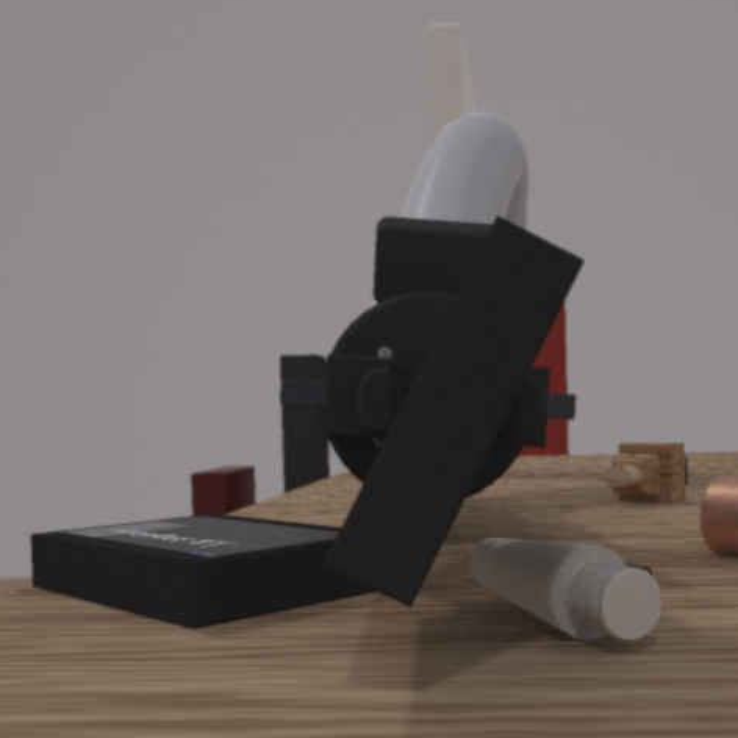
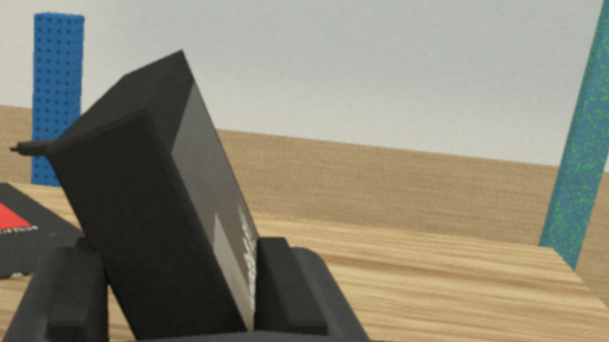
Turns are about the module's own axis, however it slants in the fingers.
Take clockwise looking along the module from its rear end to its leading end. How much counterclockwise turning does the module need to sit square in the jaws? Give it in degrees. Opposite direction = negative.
-23.5

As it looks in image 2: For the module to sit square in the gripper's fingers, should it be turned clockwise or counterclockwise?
clockwise
